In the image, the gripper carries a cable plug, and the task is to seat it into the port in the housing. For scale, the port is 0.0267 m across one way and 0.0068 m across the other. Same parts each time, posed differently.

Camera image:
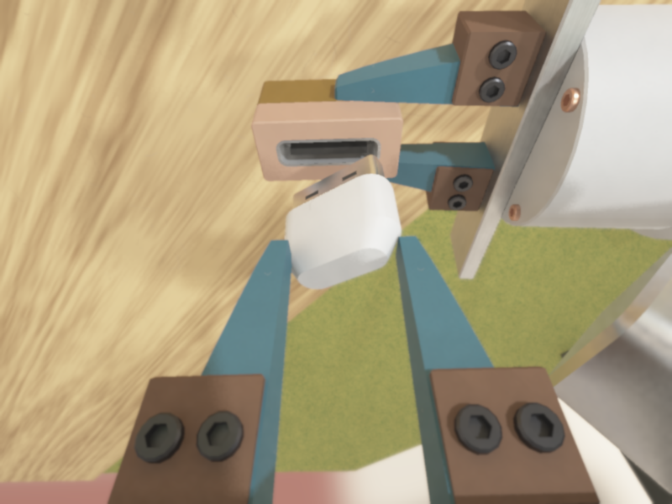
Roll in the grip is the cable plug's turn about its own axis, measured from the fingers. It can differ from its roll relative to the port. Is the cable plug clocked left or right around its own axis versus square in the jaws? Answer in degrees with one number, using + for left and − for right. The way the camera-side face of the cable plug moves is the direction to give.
31
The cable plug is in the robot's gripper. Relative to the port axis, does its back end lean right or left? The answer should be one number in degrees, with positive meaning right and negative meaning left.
2
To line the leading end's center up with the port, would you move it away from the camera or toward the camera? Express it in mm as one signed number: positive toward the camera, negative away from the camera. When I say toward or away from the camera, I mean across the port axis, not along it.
5
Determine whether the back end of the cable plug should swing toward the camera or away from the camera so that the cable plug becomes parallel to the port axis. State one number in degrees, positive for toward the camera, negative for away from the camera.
4
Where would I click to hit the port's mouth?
[328, 152]
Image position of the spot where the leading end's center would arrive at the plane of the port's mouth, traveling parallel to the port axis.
[335, 166]

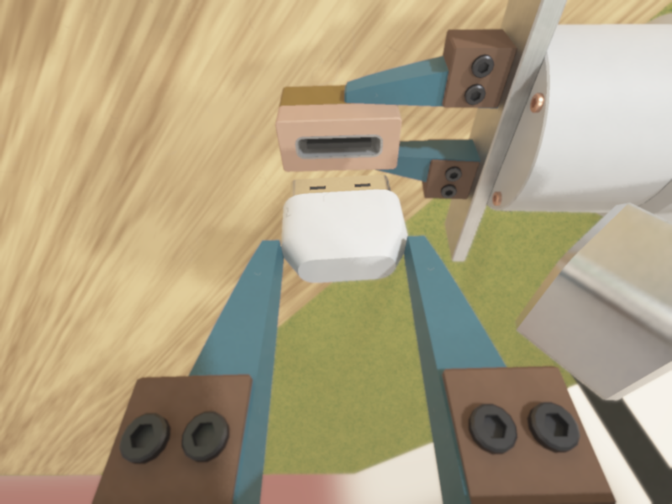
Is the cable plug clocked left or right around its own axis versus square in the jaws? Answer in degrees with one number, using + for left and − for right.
0
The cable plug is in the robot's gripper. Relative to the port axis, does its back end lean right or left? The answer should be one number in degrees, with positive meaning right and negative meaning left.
3
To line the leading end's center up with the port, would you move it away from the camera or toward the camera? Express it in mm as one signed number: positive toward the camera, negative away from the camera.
-3
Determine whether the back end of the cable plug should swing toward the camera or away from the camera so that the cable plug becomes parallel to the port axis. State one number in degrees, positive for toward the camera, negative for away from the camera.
2
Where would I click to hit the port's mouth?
[339, 147]
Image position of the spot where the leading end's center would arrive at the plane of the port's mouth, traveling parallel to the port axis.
[338, 138]

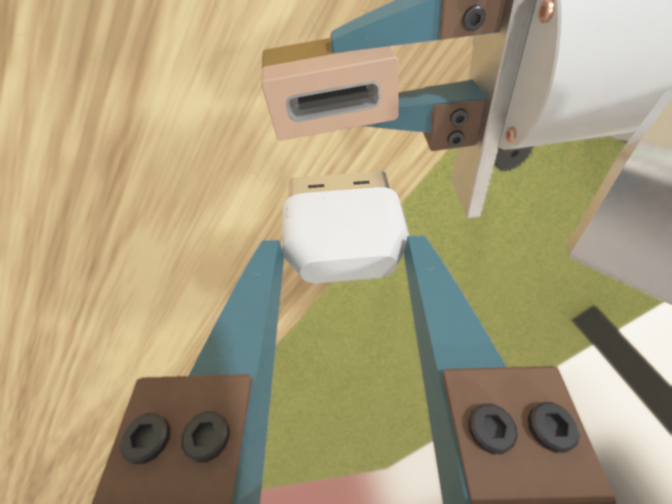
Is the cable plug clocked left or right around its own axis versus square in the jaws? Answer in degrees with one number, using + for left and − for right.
0
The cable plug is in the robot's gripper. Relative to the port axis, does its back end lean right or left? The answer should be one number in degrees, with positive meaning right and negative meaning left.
-3
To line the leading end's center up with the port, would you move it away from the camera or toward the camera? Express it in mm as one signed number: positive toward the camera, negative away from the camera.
10
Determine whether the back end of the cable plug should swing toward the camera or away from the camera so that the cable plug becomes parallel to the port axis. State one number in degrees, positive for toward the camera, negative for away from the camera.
4
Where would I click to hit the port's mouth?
[334, 102]
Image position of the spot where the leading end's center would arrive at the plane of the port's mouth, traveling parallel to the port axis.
[327, 134]

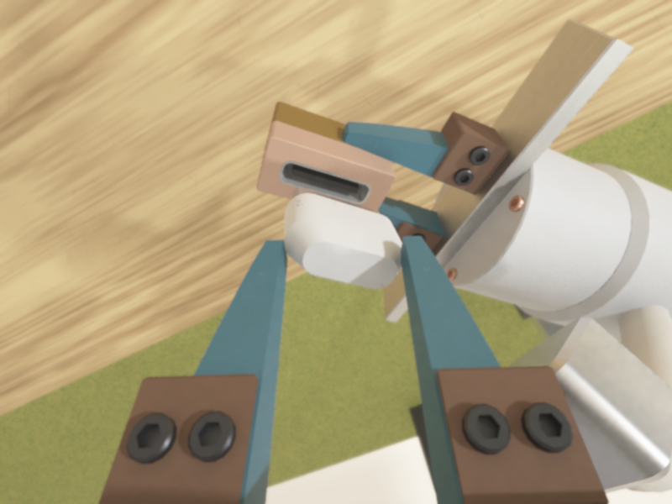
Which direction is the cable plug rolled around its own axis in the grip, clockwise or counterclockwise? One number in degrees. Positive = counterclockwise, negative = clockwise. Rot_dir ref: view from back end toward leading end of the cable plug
-23
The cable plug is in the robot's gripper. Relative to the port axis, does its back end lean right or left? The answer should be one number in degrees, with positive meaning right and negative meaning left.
5
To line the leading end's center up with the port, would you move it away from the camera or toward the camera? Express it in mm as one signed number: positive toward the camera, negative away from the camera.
2
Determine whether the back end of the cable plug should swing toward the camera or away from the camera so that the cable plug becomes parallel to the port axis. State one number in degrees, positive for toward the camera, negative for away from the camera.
-12
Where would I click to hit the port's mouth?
[326, 183]
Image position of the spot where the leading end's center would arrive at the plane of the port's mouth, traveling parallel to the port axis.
[335, 187]

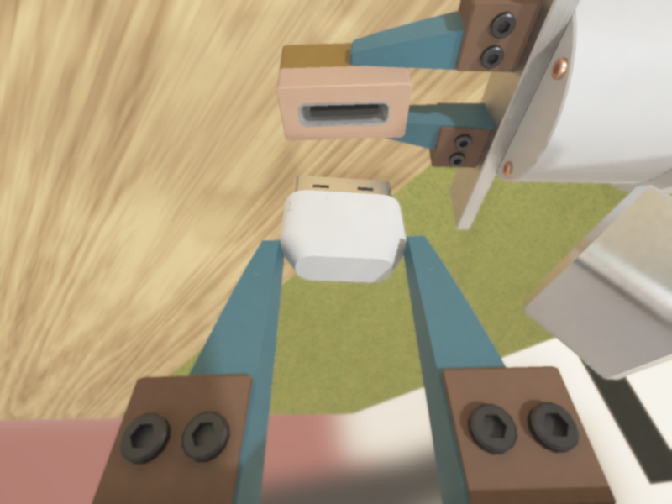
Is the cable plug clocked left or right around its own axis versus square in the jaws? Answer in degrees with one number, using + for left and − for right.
-7
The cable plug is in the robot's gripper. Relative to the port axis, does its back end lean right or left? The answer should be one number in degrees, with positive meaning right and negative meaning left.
0
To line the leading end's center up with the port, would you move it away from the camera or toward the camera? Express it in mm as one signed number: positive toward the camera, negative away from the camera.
4
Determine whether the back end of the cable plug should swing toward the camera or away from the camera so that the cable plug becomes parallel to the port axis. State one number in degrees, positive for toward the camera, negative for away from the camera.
-7
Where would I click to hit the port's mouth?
[344, 114]
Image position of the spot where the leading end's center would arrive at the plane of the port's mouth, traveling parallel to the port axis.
[339, 126]

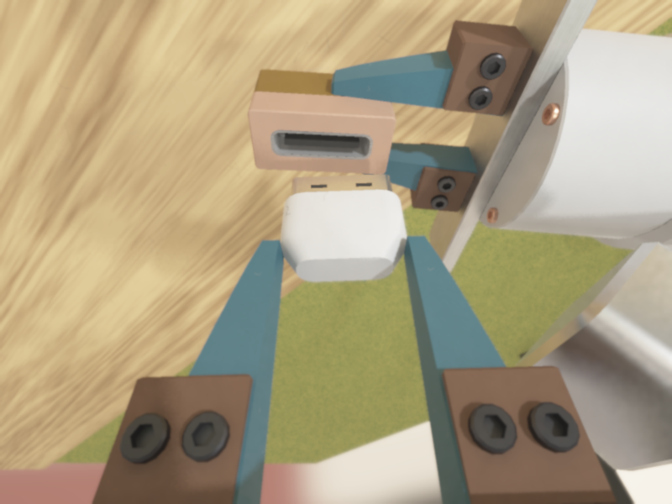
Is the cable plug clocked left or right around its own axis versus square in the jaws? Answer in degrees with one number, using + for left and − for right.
0
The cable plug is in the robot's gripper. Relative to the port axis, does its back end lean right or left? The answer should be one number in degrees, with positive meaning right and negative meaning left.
0
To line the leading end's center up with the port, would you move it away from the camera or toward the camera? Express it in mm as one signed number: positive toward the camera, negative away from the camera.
5
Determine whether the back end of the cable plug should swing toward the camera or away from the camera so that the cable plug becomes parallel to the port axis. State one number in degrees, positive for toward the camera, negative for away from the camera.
1
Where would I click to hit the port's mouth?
[322, 145]
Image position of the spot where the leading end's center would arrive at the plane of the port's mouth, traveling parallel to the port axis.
[340, 160]

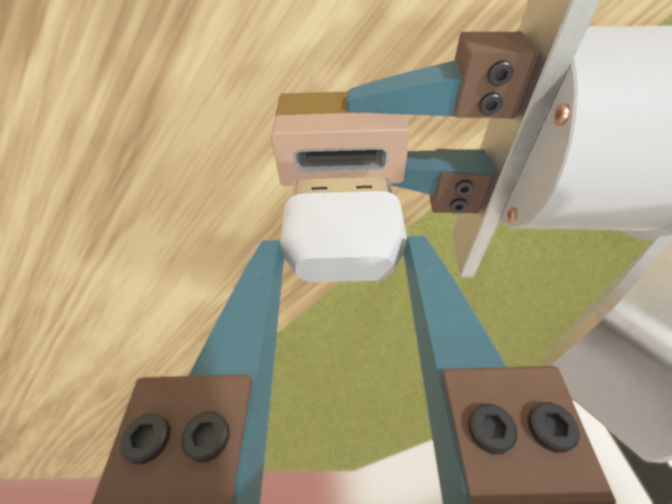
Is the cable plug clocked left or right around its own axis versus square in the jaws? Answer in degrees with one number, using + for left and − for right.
0
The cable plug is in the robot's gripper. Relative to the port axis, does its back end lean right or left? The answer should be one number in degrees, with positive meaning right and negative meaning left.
0
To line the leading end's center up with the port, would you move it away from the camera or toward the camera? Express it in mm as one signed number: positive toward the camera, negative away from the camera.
0
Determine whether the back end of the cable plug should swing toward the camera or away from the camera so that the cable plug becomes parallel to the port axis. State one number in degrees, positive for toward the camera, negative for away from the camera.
0
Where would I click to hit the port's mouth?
[341, 160]
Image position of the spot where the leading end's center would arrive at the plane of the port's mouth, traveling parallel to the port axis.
[341, 160]

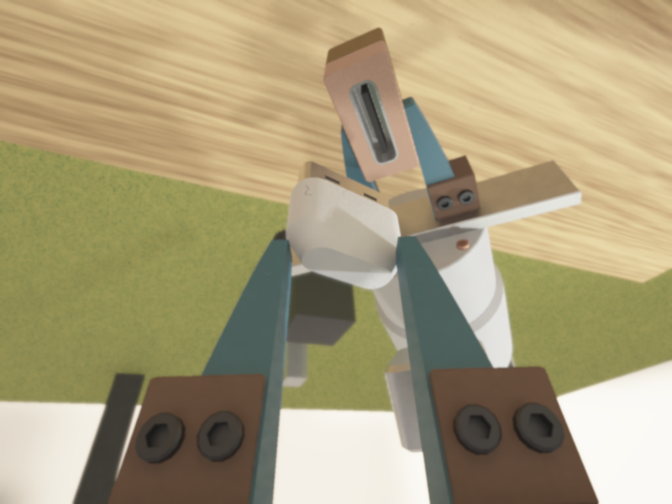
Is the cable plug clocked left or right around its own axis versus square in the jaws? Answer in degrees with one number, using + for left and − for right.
-32
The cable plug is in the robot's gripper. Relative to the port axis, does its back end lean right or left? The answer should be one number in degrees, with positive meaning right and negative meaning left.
2
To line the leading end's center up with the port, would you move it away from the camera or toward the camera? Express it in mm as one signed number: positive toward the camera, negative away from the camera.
5
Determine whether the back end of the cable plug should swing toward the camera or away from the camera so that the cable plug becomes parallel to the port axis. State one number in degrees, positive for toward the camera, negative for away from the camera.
4
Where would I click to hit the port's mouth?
[375, 126]
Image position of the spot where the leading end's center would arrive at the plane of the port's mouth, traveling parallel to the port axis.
[346, 141]
